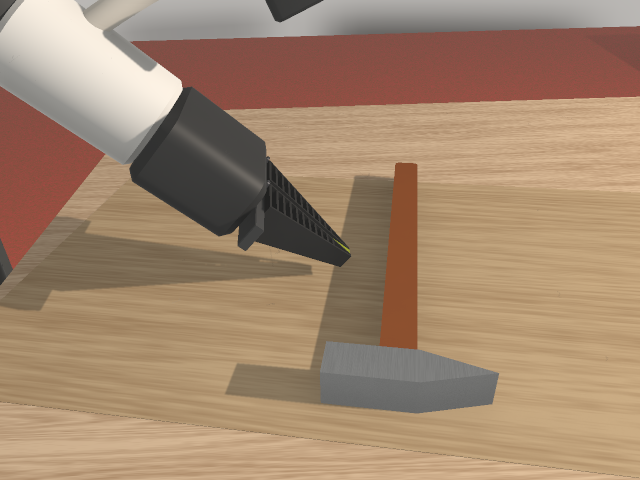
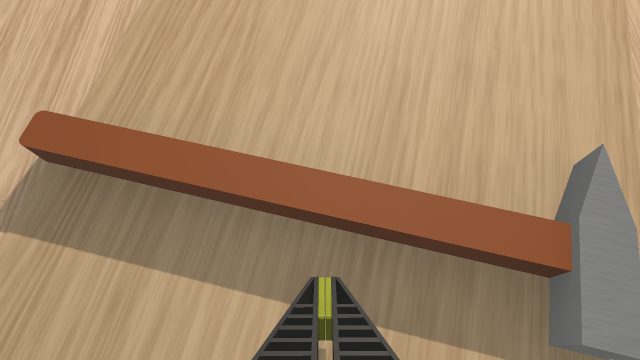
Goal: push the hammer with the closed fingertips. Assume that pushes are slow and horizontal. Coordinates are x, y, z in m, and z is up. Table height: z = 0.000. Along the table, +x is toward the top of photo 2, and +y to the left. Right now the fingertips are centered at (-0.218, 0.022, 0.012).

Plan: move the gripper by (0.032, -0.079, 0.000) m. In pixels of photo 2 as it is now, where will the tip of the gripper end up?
(513, 208)

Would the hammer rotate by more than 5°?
Yes
